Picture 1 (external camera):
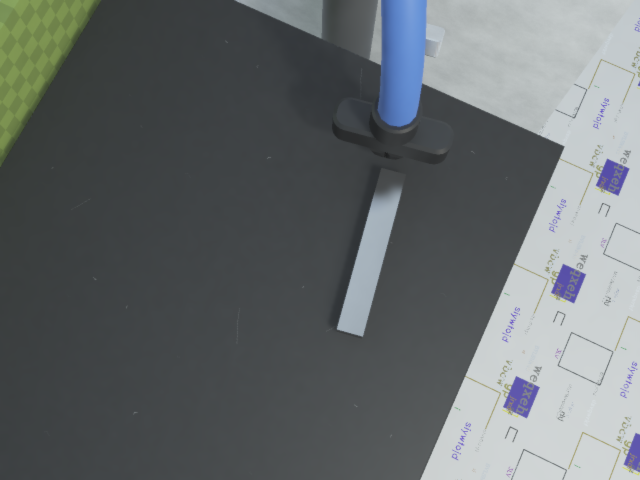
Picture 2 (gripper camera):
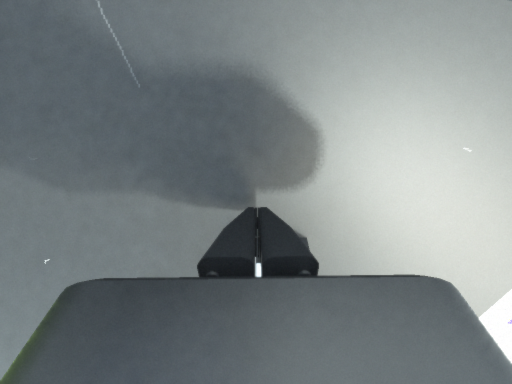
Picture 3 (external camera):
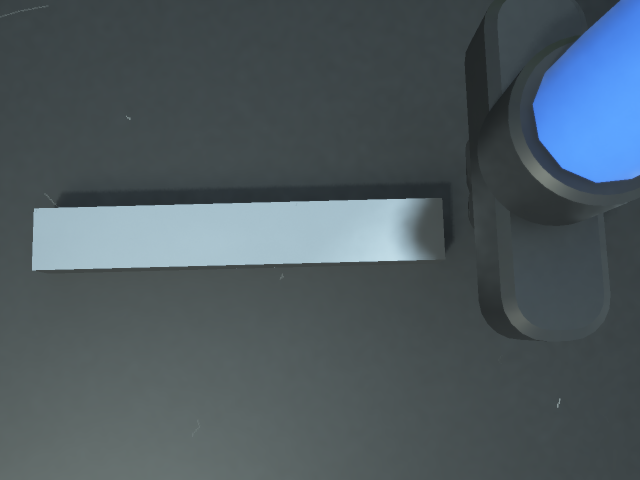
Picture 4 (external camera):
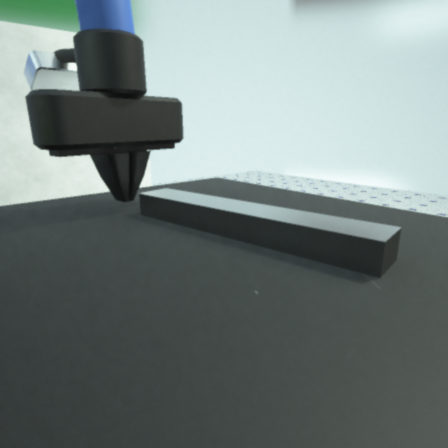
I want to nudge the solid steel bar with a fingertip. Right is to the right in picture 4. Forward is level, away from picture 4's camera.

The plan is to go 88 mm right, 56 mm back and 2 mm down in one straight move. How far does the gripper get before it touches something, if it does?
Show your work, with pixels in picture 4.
Path of the gripper's tip: (124, 200) to (209, 216)
Height above the table: 10 mm to 8 mm
After 16 mm, a finger hits the solid steel bar at (148, 191).
Answer: About 16 mm
